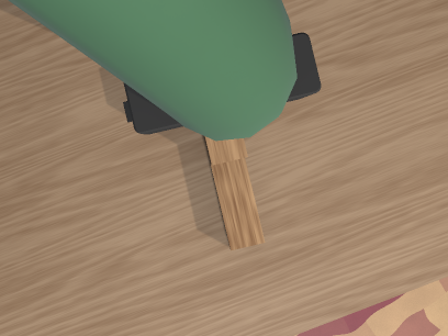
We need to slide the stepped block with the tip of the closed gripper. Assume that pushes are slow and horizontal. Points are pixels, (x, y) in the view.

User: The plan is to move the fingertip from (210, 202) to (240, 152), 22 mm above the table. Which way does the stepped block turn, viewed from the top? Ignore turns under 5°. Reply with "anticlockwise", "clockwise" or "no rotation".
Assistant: no rotation
